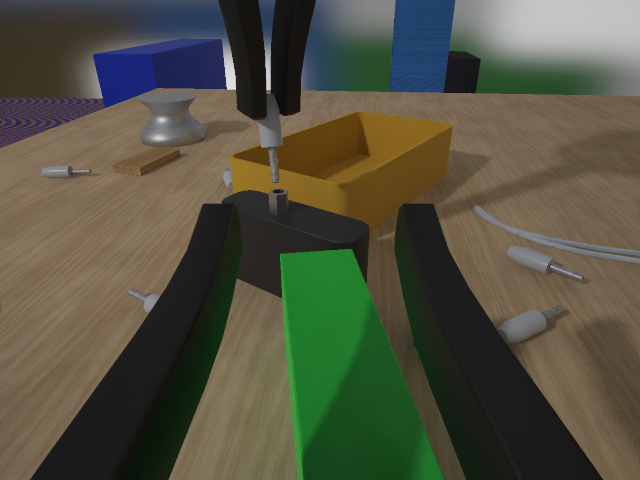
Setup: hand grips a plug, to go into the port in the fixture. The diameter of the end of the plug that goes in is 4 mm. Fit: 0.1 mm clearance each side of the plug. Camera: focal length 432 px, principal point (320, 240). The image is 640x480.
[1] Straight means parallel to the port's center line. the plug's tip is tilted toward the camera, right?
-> yes
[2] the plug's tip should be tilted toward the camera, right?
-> no
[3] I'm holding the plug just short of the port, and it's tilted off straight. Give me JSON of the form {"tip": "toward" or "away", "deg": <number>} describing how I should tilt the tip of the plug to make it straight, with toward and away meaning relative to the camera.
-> {"tip": "away", "deg": 11.8}
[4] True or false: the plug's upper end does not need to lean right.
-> false
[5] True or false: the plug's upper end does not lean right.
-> true
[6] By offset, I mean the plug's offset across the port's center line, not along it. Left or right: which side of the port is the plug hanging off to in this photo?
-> left
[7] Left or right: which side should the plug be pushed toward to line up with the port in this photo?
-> right
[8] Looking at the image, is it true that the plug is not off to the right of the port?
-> Yes
